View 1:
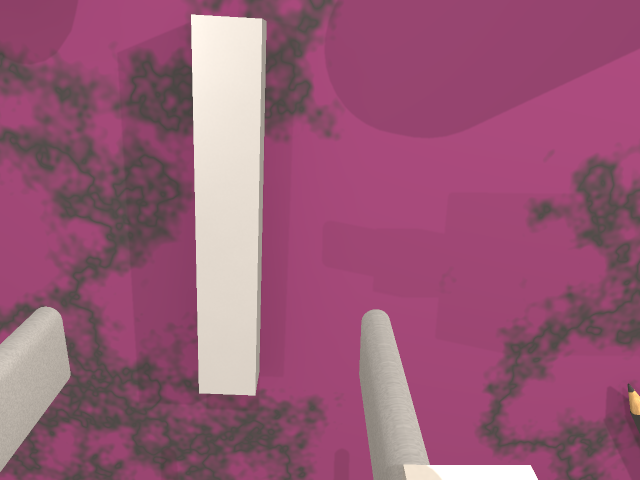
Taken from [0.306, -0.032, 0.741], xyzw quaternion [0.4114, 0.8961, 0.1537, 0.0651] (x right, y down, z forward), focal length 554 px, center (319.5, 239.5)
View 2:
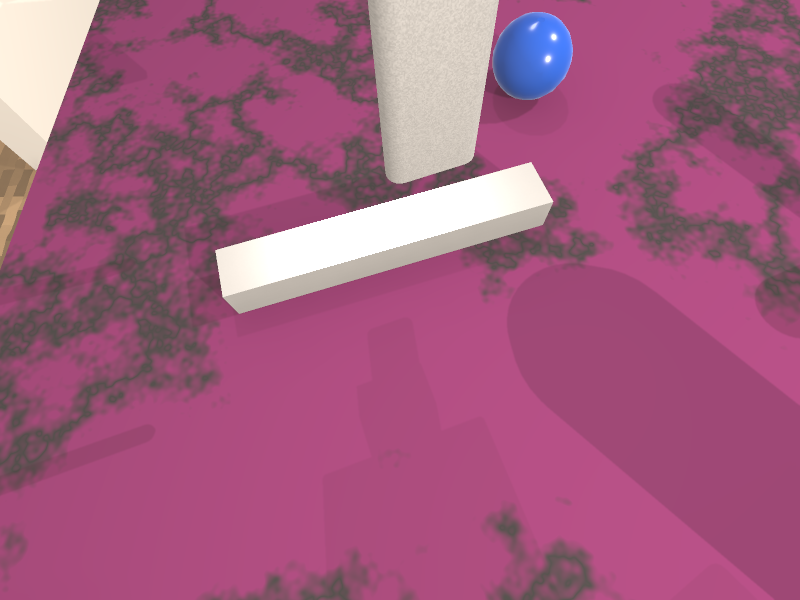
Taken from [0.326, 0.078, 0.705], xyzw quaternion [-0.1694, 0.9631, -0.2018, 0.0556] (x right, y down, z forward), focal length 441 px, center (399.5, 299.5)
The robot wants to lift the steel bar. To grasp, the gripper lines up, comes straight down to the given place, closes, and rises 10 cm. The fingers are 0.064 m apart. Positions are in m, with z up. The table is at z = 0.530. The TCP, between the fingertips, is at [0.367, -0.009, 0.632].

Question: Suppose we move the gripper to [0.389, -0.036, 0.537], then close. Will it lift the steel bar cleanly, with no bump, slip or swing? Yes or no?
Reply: No
